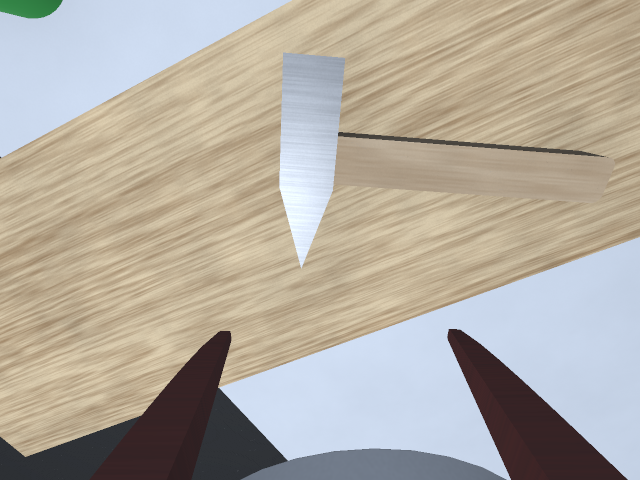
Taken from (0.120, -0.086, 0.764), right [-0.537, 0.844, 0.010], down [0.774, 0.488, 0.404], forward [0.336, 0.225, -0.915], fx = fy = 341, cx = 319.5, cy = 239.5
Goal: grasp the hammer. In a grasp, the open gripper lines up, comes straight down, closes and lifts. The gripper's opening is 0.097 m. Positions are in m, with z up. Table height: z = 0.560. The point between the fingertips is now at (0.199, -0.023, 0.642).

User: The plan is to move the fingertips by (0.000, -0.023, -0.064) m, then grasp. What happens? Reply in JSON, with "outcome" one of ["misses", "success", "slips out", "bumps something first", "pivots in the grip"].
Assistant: {"outcome": "pivots in the grip"}
